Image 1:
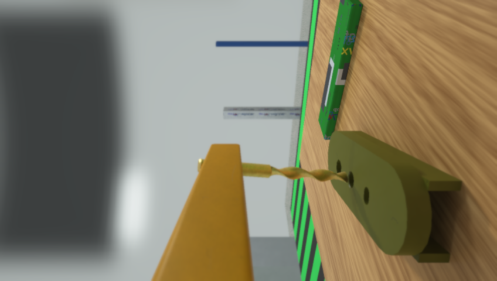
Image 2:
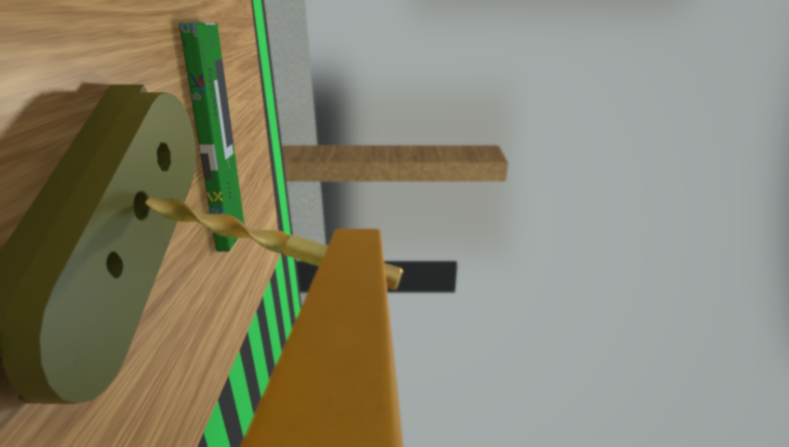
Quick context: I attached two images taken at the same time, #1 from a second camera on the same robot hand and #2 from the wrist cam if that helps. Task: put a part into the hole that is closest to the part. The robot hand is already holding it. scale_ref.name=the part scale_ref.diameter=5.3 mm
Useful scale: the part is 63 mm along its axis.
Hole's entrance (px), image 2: (141, 205)
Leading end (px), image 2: (151, 202)
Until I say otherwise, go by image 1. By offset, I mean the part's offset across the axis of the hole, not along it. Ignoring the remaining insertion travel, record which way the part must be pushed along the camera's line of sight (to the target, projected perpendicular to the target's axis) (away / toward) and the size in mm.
Toward, 1.4 mm
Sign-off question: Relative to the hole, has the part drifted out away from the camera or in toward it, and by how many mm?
Out away from the camera, 1.4 mm
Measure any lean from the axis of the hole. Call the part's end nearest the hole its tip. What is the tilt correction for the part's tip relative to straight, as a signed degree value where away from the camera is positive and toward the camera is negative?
-17°
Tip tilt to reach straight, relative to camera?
17° toward the camera.
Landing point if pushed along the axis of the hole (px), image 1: (349, 177)
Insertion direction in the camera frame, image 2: [-1.00, 0.00, 0.00]
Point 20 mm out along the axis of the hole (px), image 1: (303, 179)
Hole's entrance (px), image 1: (350, 179)
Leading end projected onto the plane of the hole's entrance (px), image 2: (145, 202)
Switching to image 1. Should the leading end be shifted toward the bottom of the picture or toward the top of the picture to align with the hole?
Down
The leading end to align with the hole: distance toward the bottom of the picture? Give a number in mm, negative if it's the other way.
1.1
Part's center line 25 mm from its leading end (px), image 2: (248, 232)
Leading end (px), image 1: (345, 177)
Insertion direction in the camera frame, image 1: [1.00, 0.00, 0.00]
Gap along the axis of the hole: 1.7 mm
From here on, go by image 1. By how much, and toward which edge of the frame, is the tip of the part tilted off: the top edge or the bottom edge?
4° toward the bottom edge
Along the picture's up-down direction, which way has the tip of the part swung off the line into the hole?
Downward
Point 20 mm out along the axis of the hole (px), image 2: (224, 205)
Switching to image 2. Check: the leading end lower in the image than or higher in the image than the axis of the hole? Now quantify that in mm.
0.8 mm higher
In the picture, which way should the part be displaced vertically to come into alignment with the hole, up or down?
Down
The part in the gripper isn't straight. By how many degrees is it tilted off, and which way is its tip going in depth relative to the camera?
3°, tip away from the camera
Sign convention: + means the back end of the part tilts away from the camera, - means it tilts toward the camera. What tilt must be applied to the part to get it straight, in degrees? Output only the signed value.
+3
